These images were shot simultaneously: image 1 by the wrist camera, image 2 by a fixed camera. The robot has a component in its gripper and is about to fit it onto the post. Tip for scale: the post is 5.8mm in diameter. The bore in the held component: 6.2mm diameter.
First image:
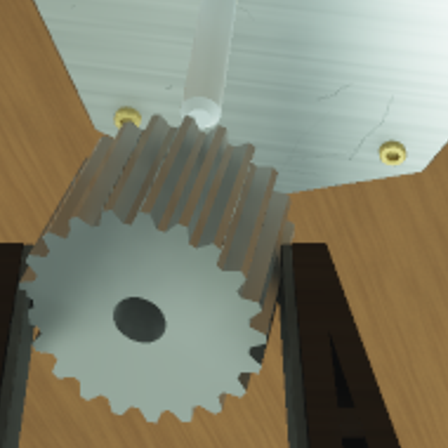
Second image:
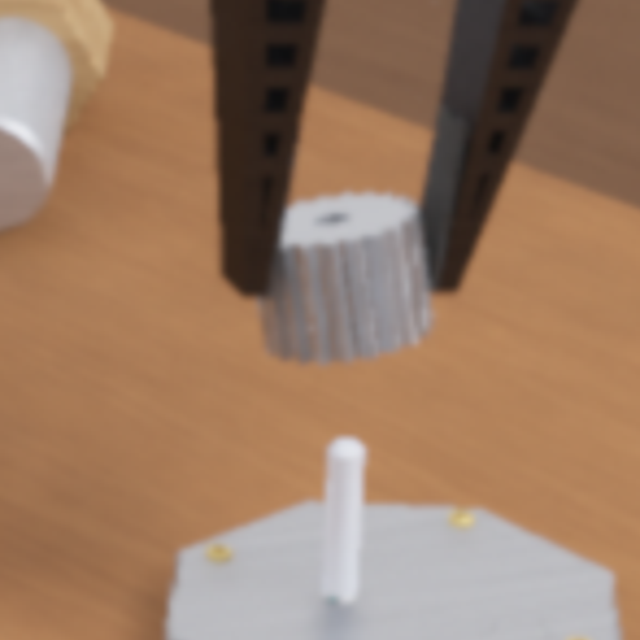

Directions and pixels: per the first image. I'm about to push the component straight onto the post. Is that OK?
No. Tilt the component's back end 8° right and 9° to the far side, pivoting on its leading end. Shift the component 1.0 mm to the far side. Then slide it straight on.
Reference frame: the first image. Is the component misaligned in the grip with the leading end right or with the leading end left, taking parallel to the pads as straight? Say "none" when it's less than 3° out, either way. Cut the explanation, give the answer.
Right
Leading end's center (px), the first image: (183, 213)
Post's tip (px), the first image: (199, 118)
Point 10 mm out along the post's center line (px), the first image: (191, 168)
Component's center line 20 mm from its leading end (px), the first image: (139, 319)
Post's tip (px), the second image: (346, 442)
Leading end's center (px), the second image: (349, 336)
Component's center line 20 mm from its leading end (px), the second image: (332, 220)
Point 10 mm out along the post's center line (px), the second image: (349, 388)
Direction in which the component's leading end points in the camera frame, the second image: [0.13, 0.90, 0.41]
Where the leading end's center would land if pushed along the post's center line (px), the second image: (344, 440)
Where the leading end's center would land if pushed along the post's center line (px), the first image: (200, 112)
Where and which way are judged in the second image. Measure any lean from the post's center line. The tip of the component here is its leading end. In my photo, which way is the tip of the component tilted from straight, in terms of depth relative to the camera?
Toward the camera
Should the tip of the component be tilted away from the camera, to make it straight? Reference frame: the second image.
Yes
